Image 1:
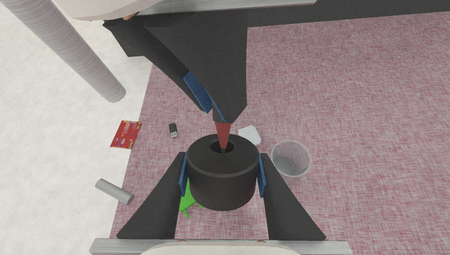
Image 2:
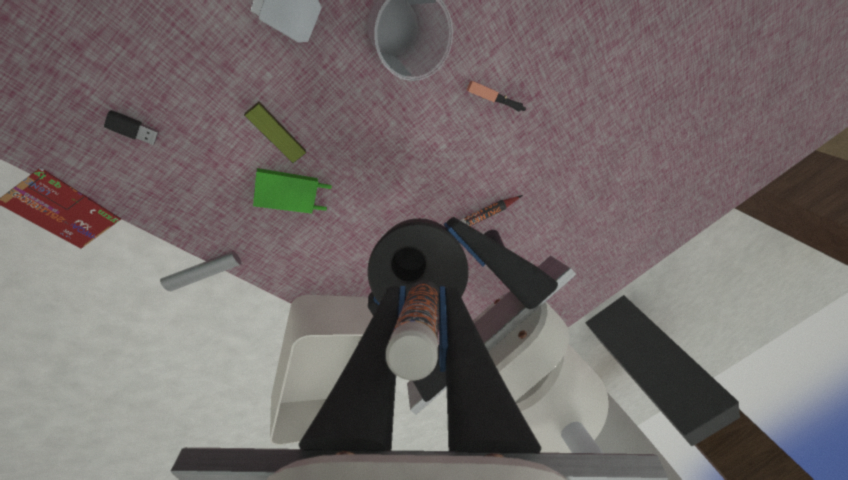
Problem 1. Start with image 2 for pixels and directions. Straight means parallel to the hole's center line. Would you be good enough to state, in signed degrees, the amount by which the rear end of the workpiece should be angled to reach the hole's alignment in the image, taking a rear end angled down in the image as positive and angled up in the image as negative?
+2°

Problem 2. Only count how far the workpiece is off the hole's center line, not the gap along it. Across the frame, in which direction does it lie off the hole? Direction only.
right

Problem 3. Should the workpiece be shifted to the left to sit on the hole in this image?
Yes

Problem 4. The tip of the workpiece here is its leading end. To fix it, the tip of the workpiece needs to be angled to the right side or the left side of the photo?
It needs to be angled to the left side.

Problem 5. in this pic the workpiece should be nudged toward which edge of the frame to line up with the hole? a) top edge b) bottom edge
a

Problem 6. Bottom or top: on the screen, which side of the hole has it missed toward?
bottom

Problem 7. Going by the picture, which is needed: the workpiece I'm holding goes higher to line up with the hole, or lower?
higher
